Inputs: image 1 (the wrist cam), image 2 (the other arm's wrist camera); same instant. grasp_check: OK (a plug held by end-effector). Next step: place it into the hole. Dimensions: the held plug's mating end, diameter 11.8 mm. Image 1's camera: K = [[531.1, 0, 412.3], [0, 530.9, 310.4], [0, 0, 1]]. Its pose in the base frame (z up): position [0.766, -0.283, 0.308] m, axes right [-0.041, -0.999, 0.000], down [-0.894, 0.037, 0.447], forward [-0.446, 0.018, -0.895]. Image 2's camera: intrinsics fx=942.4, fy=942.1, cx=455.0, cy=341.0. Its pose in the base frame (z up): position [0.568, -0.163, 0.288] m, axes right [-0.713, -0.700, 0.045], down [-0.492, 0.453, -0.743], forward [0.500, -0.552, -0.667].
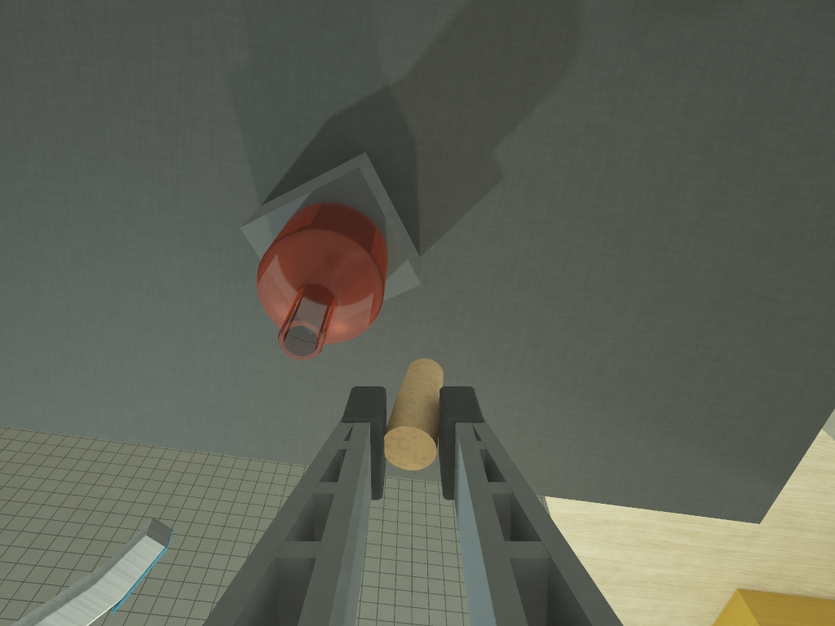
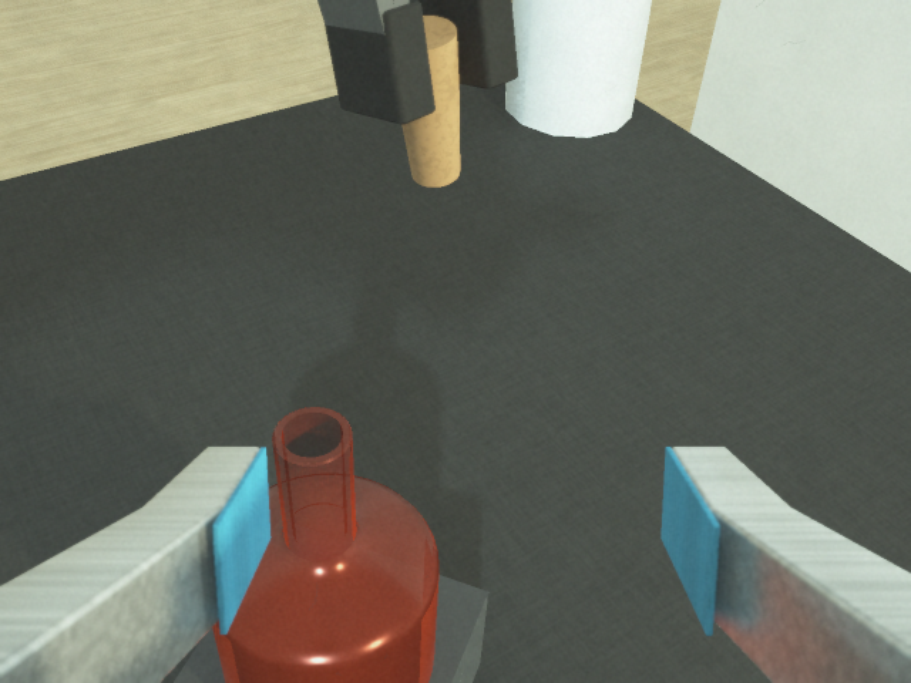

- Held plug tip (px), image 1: (425, 373)
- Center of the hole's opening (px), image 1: (300, 341)
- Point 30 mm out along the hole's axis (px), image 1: (281, 390)
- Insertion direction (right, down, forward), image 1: [0.00, -0.45, 0.89]
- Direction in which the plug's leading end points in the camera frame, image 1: [0.14, -0.43, 0.89]
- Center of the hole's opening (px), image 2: (312, 434)
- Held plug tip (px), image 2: (435, 172)
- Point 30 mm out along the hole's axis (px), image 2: (302, 321)
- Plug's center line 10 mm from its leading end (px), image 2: (431, 131)
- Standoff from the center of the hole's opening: 38.8 mm
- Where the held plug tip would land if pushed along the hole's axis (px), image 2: (430, 316)
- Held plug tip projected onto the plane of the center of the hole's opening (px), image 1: (423, 311)
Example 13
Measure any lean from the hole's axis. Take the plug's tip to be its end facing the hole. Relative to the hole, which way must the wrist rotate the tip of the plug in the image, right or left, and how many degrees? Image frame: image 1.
Left, 8 degrees
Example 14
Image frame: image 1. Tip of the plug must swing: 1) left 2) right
1
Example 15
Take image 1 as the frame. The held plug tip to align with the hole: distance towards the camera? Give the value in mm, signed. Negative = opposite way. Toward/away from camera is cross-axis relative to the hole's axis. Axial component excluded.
-20.3
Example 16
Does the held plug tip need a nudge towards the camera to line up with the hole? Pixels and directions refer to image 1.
No
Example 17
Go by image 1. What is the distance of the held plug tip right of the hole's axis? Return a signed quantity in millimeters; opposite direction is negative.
+39.6
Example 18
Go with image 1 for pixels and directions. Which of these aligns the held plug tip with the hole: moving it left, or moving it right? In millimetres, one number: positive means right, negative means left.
-39.6
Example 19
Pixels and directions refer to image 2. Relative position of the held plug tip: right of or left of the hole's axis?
Right
